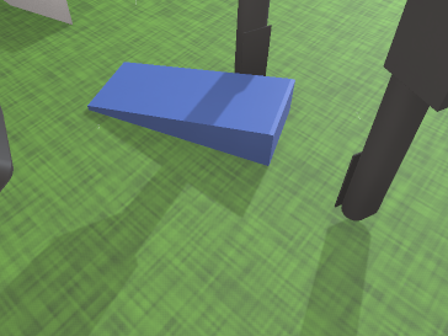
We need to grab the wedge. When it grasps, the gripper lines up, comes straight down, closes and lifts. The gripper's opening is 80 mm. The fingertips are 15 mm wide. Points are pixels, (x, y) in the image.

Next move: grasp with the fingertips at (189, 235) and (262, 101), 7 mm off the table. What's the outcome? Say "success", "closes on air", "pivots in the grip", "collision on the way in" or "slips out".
collision on the way in
